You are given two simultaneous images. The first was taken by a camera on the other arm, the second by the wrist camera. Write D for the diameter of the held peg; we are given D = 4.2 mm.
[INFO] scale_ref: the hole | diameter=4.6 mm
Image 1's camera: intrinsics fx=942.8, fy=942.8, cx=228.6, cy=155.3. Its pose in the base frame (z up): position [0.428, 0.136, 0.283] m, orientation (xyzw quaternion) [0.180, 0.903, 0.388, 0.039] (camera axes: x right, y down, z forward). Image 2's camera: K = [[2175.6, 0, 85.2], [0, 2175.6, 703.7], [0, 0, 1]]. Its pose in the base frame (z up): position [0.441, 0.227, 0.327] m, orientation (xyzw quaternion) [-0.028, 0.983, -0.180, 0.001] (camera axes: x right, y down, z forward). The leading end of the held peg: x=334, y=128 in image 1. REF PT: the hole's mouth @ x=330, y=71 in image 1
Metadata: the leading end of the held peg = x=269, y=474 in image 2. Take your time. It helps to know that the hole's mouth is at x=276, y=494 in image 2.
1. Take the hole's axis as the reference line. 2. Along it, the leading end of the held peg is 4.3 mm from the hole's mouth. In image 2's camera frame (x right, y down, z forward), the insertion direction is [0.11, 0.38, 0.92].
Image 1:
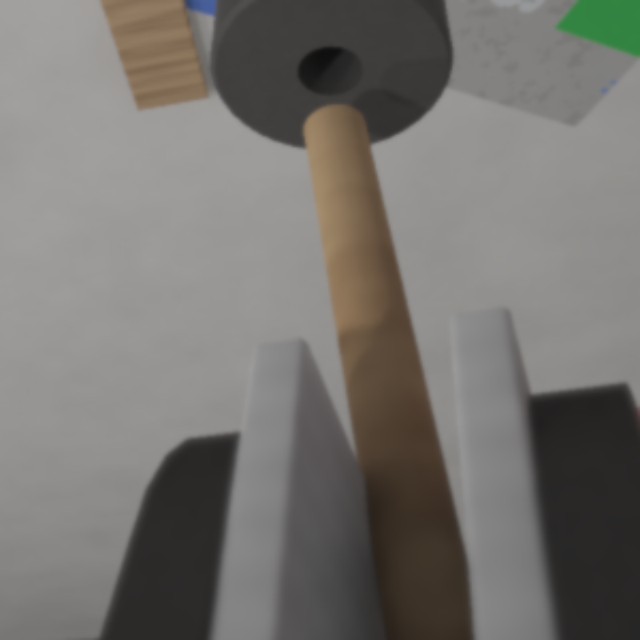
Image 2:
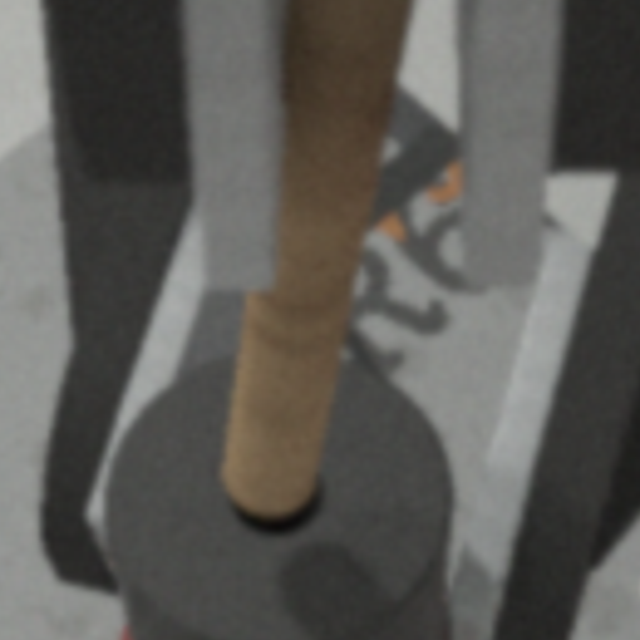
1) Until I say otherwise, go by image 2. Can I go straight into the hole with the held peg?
No. Swing the held peg's tail end 7° left, pivoting on its tip. Move the held peg 0.0013 m away from the camera. Then push it straight in.
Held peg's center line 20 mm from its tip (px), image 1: x=384, y=381
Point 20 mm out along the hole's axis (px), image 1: x=336, y=311
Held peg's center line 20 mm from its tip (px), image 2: x=314, y=213
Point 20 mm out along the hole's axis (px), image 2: x=260, y=257
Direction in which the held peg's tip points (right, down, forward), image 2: [-0.01, 0.40, 0.92]
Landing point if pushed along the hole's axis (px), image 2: x=272, y=517
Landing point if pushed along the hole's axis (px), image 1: x=333, y=84
